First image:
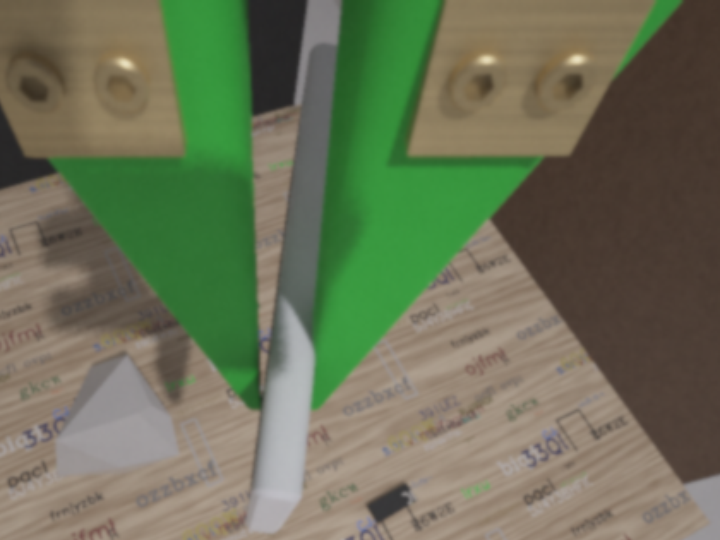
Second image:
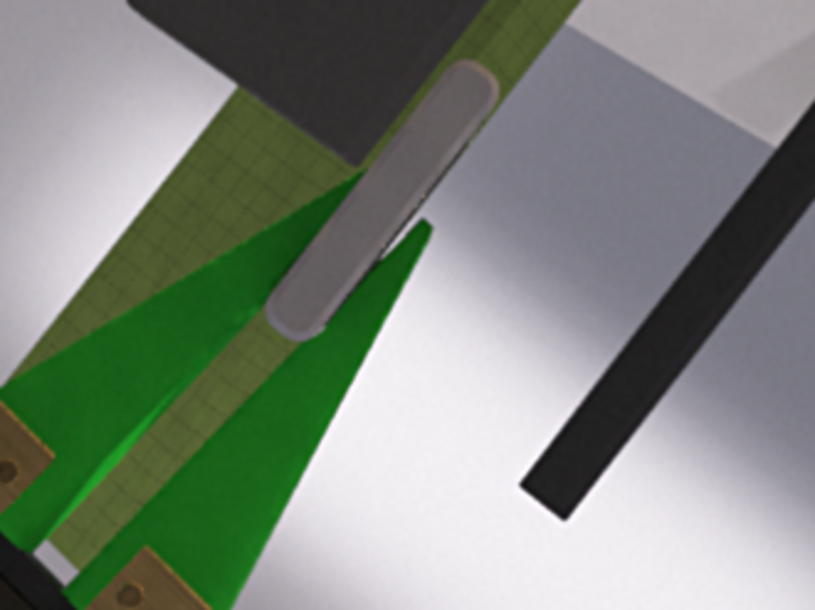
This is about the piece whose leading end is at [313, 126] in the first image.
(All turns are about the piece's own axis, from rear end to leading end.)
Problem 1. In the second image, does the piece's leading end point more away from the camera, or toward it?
toward
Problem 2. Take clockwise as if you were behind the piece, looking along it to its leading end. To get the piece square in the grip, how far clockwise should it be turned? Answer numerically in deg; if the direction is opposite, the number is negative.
-5
